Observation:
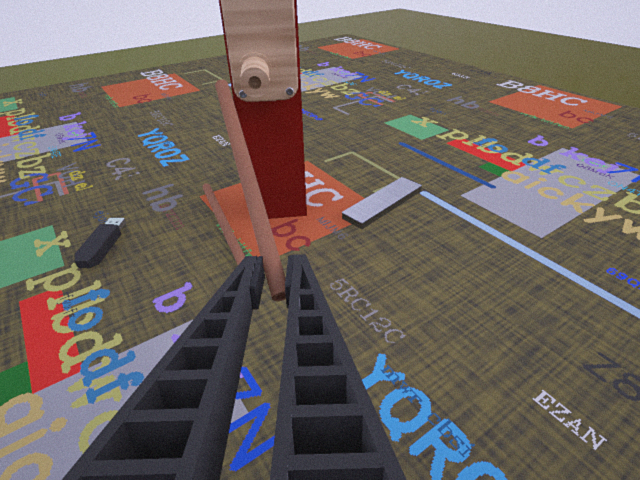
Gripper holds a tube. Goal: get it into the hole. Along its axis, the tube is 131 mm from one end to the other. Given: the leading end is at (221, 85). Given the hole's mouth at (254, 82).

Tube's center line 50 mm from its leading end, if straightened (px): (213, 119)

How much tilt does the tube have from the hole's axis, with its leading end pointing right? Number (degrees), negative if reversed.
-15

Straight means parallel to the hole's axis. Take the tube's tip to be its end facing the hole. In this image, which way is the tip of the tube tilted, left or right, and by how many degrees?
Left, 15 degrees
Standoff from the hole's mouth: 4.2 mm
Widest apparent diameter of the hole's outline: 14 px
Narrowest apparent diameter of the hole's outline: 13 px
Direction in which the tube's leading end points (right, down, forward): [-0.29, -0.79, 0.54]
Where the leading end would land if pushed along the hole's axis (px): (222, 83)
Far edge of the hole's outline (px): (253, 89)

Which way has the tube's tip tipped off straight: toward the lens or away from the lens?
Toward the lens, by 15°.

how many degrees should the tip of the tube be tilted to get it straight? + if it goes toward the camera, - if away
-15°
